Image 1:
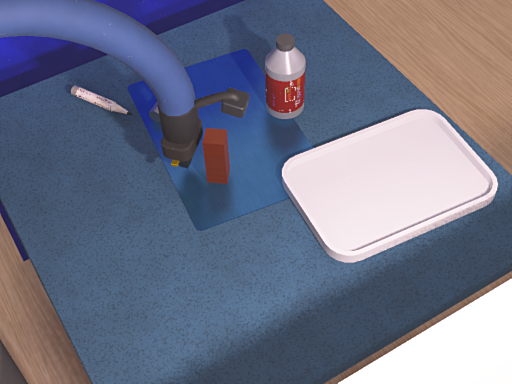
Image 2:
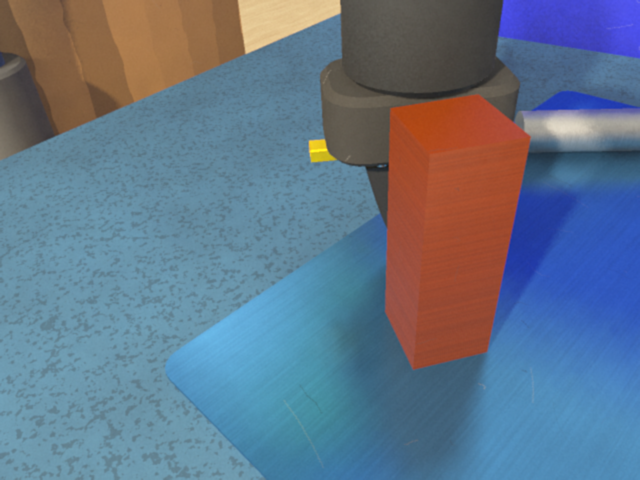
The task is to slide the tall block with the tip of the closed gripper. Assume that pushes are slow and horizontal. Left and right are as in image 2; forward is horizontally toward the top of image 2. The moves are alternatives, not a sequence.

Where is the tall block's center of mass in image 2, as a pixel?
[443, 241]

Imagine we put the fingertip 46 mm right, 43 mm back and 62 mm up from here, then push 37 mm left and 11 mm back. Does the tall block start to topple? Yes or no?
Yes

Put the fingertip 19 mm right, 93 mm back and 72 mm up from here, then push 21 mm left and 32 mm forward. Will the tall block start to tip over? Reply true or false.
true
